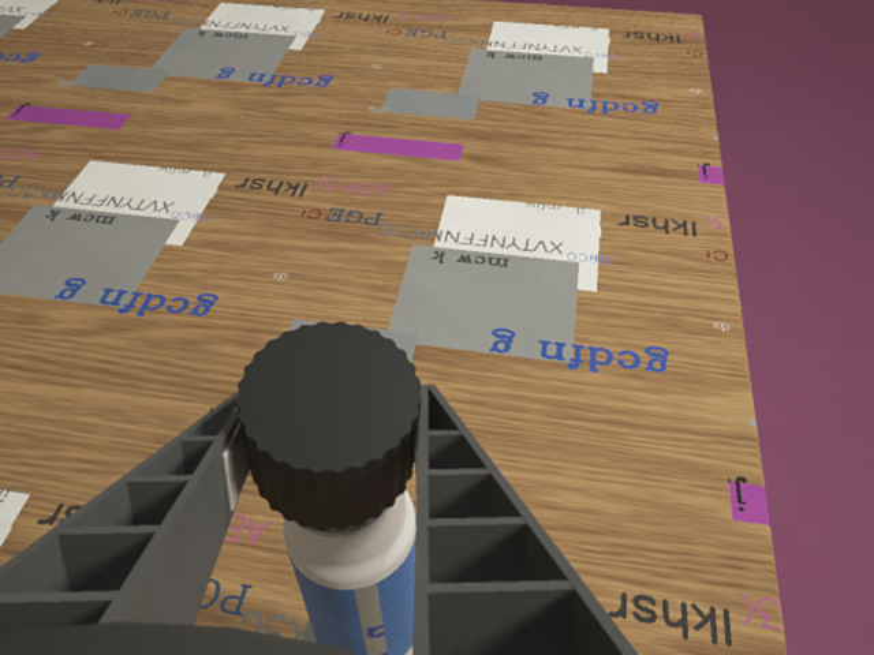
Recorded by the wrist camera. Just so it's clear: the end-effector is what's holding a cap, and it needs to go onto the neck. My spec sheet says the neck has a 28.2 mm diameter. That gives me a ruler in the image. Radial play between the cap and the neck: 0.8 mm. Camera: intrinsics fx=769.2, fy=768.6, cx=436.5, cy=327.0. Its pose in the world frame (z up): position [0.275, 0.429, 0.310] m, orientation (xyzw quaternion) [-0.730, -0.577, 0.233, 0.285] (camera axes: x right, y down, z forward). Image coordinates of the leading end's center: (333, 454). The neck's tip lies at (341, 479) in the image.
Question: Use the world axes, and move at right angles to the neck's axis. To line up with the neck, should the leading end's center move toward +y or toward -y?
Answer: +y

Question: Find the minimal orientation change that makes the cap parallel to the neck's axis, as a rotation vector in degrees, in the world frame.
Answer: [4, -4, 0]

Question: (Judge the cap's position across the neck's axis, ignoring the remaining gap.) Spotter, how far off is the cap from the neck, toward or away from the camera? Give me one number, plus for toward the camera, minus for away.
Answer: +0.7 mm

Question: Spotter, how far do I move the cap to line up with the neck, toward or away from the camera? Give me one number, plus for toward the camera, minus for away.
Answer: -0.7 mm

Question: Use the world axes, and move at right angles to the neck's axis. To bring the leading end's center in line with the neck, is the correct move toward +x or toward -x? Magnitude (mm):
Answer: 0.8 mm -x

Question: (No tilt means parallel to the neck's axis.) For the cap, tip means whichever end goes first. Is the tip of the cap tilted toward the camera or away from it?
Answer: away

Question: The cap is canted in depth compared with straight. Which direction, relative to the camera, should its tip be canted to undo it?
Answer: Toward the camera

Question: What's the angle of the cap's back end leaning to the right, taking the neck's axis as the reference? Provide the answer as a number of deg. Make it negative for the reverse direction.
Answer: 4

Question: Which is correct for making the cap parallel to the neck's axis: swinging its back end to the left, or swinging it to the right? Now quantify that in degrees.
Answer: 4 deg left
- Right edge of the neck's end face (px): (399, 466)
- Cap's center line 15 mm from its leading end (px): (331, 415)
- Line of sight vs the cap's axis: 31 deg
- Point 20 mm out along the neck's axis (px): (332, 427)
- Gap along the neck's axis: 11.5 mm
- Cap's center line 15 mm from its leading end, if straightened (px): (325, 412)
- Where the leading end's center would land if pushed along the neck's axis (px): (339, 483)
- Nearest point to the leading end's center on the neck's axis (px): (336, 450)
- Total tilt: 6 deg
